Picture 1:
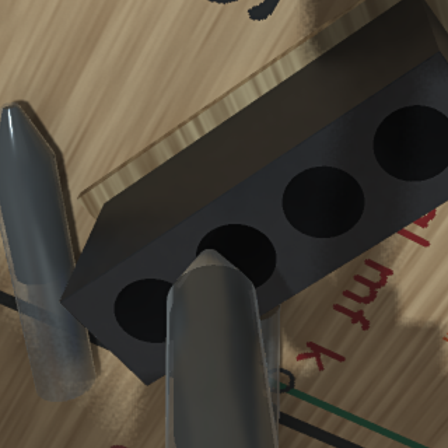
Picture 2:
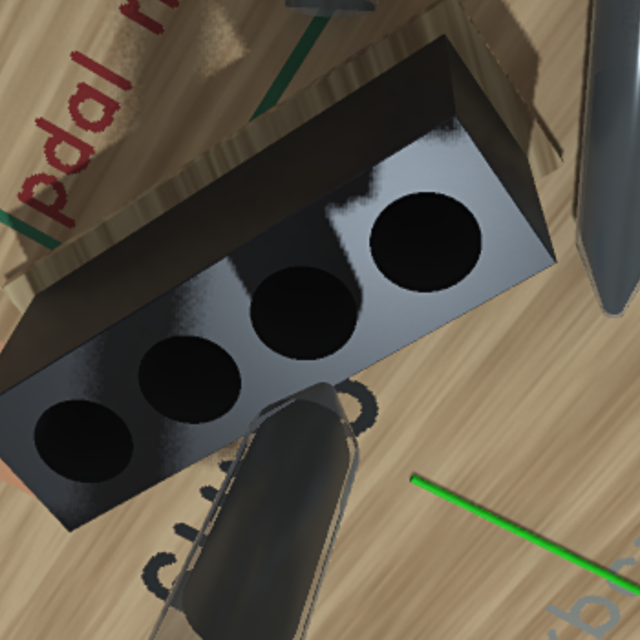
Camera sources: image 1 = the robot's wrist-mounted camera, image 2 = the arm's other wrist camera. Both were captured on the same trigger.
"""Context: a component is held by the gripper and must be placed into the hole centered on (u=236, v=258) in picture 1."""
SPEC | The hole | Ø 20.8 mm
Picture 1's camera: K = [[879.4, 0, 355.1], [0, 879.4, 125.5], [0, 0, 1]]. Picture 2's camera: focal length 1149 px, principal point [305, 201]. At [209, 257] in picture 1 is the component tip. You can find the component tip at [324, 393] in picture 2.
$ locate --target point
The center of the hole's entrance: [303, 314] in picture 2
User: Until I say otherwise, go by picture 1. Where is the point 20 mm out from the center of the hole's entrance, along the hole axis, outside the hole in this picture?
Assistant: [228, 305]
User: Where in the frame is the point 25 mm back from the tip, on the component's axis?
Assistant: [213, 322]
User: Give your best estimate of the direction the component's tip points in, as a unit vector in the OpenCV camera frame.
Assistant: [-0.19, -0.42, 0.89]
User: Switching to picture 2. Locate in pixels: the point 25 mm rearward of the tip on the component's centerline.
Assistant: [292, 474]
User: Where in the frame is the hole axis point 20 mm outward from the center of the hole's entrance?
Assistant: [295, 370]
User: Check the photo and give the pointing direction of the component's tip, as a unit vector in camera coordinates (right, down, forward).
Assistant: [0.22, -0.38, 0.90]
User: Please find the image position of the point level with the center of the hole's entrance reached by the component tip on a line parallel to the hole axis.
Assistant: [328, 355]
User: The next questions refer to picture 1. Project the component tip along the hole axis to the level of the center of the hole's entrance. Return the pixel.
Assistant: [215, 228]
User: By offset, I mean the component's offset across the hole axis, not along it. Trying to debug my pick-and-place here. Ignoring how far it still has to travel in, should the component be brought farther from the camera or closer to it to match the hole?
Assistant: Farther
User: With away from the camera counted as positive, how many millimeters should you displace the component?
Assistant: 7.8 mm
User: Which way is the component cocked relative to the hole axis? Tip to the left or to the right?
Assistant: left
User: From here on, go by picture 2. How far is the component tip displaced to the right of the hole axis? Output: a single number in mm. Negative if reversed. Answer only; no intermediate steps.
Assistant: 5.7
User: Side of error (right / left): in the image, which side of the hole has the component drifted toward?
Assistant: Right
